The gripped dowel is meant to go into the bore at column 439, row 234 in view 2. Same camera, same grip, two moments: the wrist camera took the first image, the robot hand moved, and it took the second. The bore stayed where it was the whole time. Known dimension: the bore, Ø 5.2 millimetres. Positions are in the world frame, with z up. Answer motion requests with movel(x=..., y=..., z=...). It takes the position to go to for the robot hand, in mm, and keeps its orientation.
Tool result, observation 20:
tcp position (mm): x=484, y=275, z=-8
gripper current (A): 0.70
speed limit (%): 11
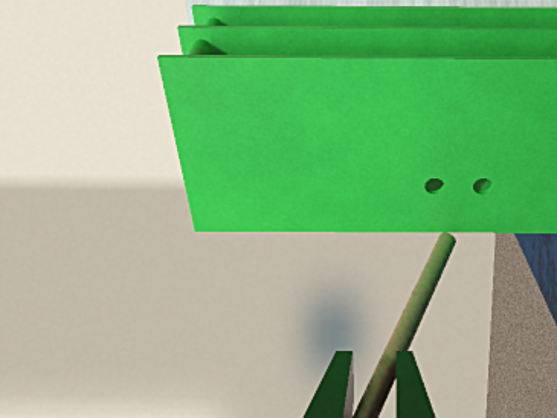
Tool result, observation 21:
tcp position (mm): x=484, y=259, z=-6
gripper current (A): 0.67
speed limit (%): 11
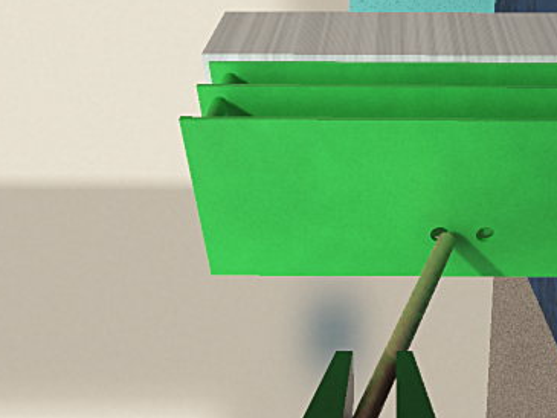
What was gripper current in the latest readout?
0.67 A

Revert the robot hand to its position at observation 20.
movel(x=484, y=275, z=-8)
